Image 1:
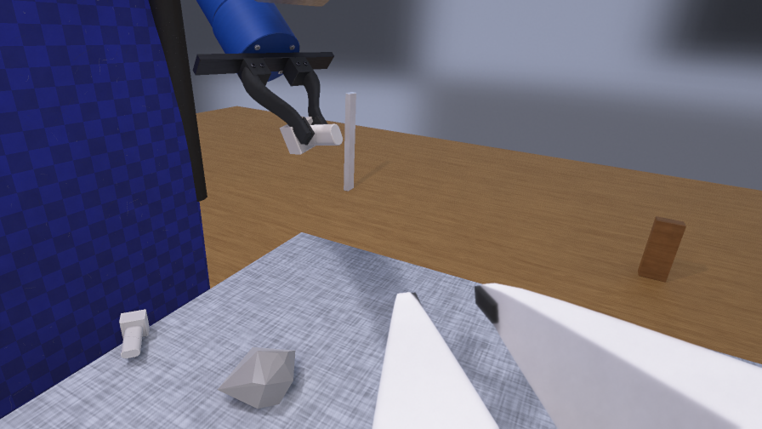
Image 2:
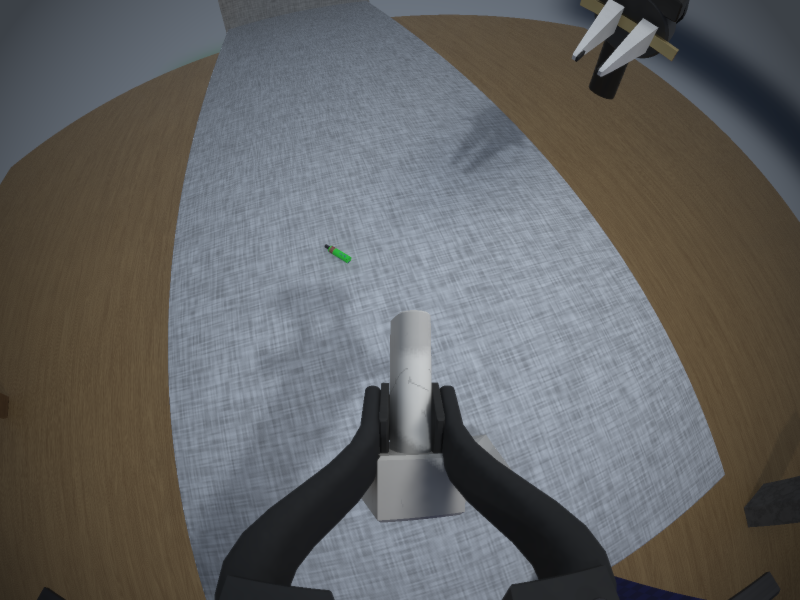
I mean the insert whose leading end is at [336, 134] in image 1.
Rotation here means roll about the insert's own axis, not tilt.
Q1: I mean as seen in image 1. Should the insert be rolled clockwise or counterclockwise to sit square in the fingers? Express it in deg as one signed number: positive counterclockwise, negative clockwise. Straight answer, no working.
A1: -15.4

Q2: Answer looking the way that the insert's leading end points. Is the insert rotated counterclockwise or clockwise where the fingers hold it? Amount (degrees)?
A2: 15.4° clockwise
